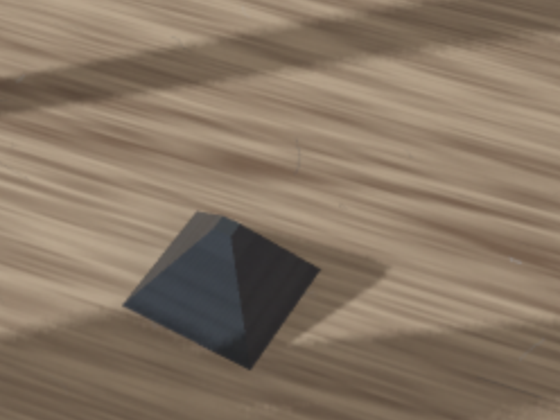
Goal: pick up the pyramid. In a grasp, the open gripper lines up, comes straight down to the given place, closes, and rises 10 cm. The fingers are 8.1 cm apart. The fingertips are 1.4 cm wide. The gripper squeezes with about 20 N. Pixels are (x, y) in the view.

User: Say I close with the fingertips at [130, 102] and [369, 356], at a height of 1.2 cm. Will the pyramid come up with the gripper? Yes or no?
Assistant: No
